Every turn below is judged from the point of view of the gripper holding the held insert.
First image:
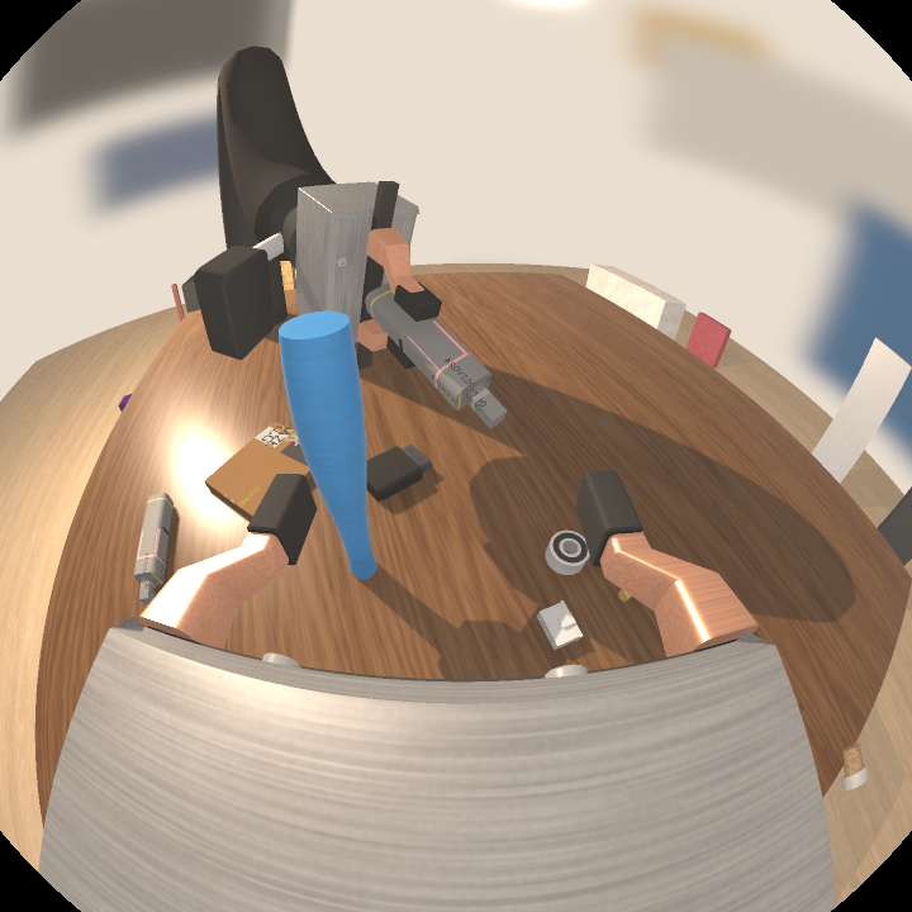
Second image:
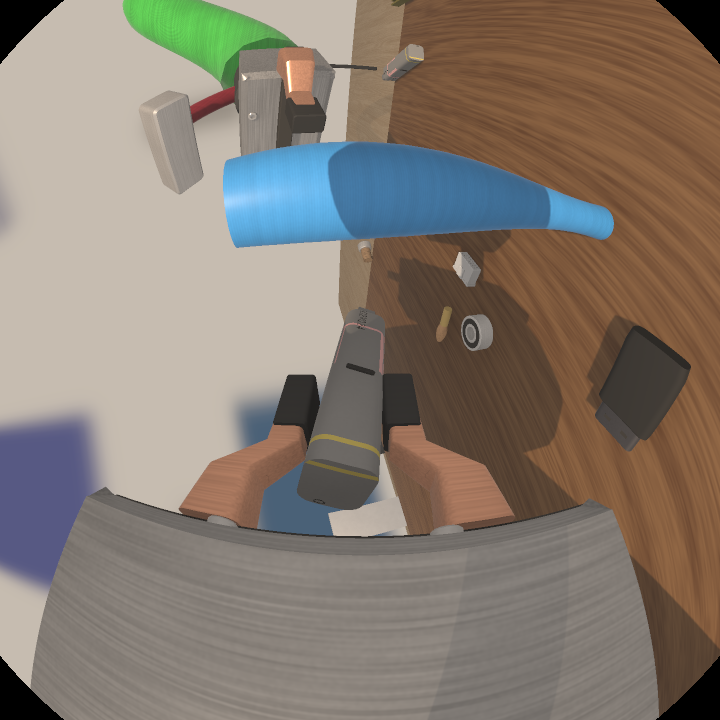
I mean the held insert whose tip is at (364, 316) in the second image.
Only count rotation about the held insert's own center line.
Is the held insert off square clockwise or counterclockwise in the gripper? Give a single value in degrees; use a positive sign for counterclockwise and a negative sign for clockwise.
-18
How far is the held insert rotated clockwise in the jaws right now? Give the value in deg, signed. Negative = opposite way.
18
